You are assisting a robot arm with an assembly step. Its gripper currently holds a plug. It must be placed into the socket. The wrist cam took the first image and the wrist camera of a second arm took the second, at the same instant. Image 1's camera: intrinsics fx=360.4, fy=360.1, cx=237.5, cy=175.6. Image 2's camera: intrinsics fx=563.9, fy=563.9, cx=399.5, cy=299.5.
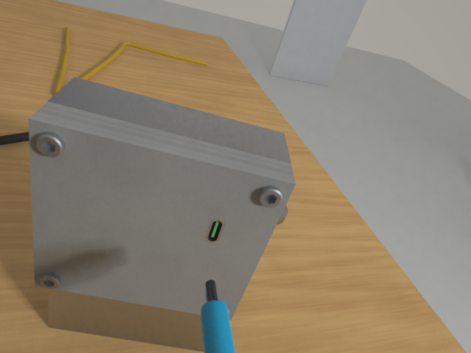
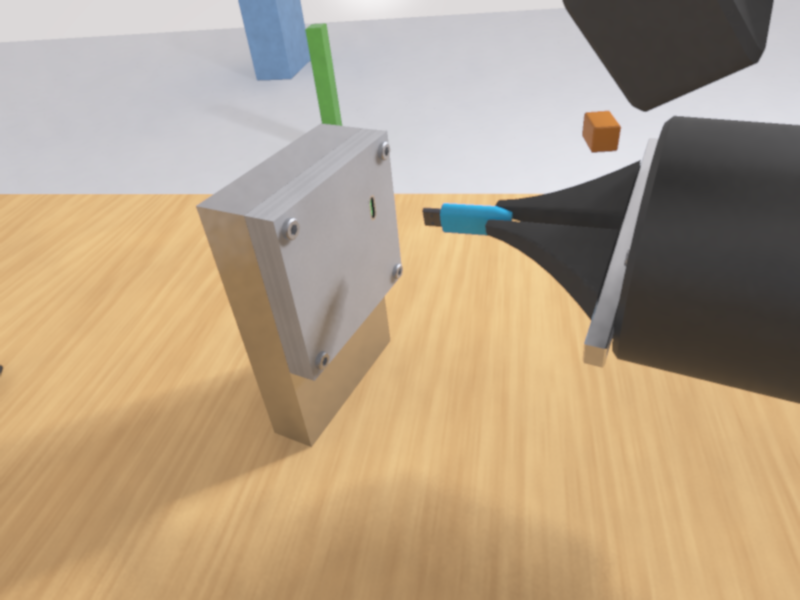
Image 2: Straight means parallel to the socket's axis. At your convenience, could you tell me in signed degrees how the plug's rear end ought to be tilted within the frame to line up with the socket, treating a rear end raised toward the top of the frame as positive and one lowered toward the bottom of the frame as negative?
-6°

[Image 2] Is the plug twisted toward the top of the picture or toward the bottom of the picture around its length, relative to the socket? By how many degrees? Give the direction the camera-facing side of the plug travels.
14° down

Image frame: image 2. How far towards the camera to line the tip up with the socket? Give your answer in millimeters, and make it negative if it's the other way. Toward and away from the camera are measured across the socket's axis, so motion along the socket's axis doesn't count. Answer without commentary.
-0.1

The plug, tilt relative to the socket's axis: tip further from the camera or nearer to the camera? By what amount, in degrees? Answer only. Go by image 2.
9° nearer

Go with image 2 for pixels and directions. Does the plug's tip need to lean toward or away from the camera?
It needs to lean away from the camera.

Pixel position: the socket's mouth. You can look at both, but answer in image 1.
(214, 231)

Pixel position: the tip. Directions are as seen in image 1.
(210, 289)

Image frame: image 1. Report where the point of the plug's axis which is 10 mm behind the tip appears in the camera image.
(215, 325)

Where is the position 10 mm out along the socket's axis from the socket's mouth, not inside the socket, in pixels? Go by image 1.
(213, 256)

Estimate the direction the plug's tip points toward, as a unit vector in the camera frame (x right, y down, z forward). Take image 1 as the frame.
[-0.17, -0.60, 0.78]

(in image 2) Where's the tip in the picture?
(423, 216)

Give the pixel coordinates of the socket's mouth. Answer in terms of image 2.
(372, 207)

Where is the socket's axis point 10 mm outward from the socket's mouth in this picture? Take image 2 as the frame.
(396, 211)

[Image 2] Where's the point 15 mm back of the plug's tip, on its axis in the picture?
(465, 219)

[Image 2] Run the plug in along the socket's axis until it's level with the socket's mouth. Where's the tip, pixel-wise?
(372, 207)

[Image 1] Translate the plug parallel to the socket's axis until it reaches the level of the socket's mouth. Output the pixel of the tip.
(214, 231)
